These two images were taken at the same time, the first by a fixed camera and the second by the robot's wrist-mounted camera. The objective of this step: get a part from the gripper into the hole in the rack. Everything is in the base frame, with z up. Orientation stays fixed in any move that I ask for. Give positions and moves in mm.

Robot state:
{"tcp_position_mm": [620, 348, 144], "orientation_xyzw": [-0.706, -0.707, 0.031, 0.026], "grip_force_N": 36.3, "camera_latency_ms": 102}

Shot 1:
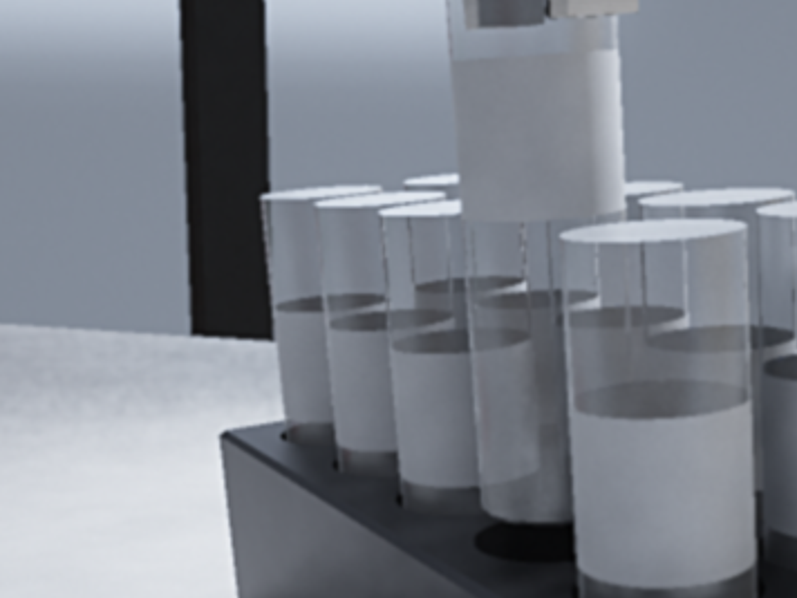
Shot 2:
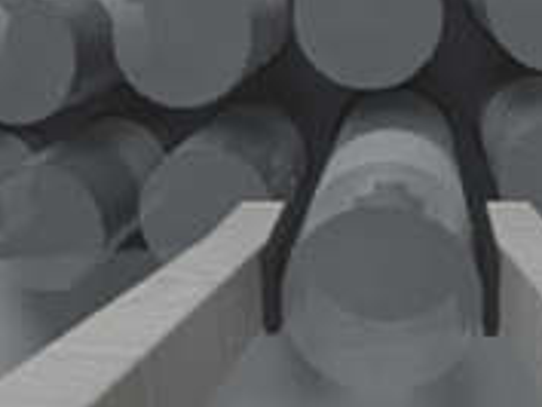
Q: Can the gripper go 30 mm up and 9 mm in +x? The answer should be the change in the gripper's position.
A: [9, 0, 30]
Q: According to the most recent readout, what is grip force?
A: 36.3 N
